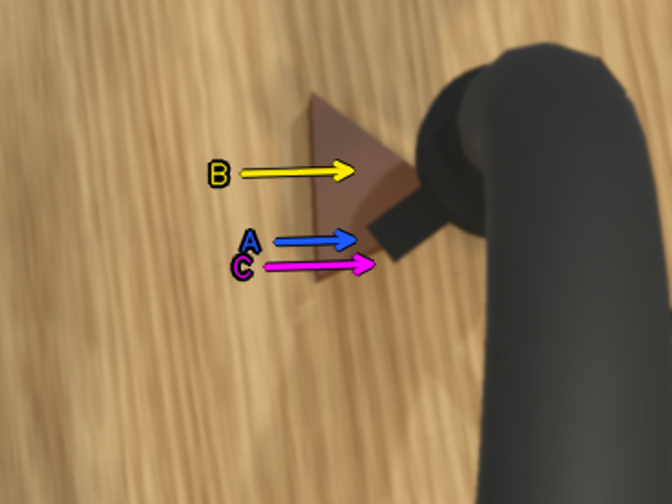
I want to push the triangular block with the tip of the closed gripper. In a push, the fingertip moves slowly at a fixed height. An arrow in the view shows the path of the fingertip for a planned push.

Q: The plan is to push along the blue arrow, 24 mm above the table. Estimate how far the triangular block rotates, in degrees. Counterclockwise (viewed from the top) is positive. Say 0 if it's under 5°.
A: 27
